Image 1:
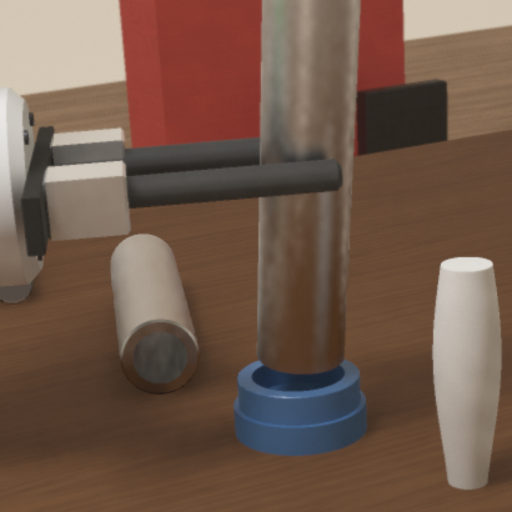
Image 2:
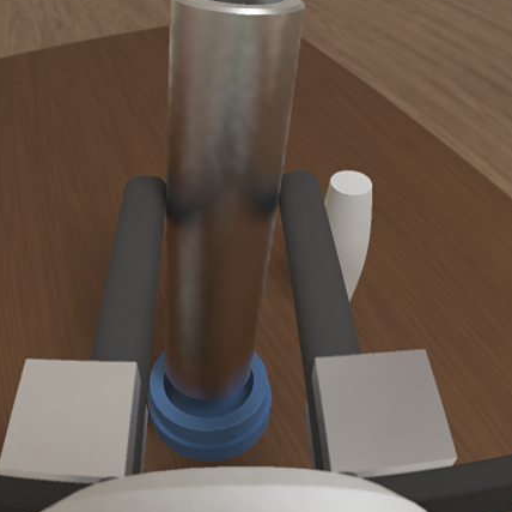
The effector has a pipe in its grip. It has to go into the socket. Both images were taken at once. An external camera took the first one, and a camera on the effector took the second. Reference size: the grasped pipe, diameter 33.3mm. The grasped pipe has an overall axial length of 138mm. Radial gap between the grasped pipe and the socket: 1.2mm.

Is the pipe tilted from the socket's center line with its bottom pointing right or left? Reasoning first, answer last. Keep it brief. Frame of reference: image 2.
Bottom at [207, 365]
50 mm back along its center line: [216, 268]
If it were straight, that would be at [202, 274]
The difference has a component of 14.8 px right
At about 3.1 px/mm, that's 14.8 / 3.1 = 4.8 mm
Its top leans asin(4.8 / 50) = 6° that way, so its bottom points left
So: Left

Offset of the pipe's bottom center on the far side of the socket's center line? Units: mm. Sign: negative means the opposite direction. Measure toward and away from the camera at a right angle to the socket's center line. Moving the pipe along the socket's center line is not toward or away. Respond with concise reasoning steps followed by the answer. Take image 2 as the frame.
Image 2: bottom at [207, 365], socket at [208, 379]
Image 1: bottom at [300, 355], socket at [298, 374]
Let g be the gap along the axis, d the offset away from image 2's camera, and s the offset to the right in image 2
s ≈ 0.1 mm
In image 2 it looks 5.4 mm out along the axis: 0.56 g + 0.83 d = 5.4
In image 1 it looks 7.2 mm out along the axis: 0.93 g + 0.06 d - 0.35 s = 7.2
Solving: g = 7.7 mm, d = 1.3 mm
So: 1.3

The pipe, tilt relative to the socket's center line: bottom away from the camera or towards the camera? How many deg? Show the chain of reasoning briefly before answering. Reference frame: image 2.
Bottom at [207, 365]
50 mm back along its center line: [216, 268]
If it were straight, that would be at [202, 274]
The difference has a component of 6.2 px away from the camera
At about 2.17 px/mm, that's 6.2 / 2.17 = 2.9 mm
Its top leans asin(2.9 / 50) = 3° that way, so its bottom points towards the camera
So: 3 degrees towards
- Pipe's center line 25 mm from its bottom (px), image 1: [302, 294]
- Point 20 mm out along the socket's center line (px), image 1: [295, 324]
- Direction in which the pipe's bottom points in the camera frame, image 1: [0.01, 0.90, 0.44]
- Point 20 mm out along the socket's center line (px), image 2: [206, 349]
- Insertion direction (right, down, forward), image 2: [0.04, 0.81, 0.59]
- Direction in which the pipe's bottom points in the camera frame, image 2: [-0.05, 0.84, 0.53]
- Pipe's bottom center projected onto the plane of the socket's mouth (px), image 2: [208, 376]
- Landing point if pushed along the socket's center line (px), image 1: [301, 373]
